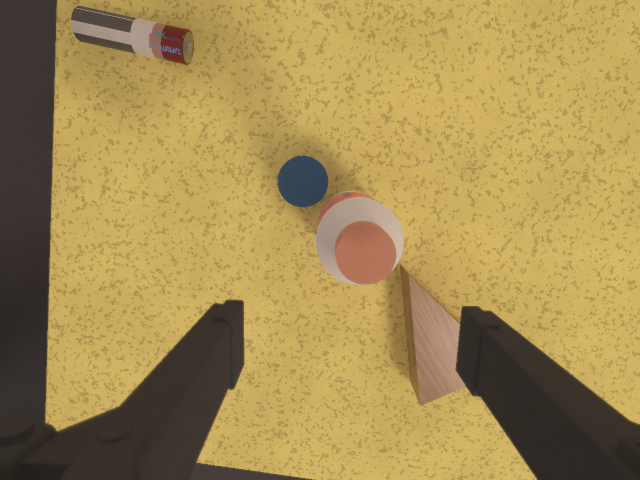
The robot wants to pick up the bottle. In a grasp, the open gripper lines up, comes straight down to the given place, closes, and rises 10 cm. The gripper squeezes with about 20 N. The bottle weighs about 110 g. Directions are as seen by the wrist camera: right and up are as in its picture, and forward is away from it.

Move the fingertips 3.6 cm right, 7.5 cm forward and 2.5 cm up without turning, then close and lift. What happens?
A finger hits the bottle on the way in.

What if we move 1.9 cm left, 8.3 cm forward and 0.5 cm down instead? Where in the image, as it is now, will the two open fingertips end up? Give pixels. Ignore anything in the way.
(239, 304) and (366, 307)

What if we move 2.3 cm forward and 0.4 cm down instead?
(256, 328) and (436, 332)

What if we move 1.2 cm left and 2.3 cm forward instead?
(225, 319) and (405, 324)

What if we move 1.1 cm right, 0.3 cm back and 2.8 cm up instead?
(277, 245) and (496, 250)
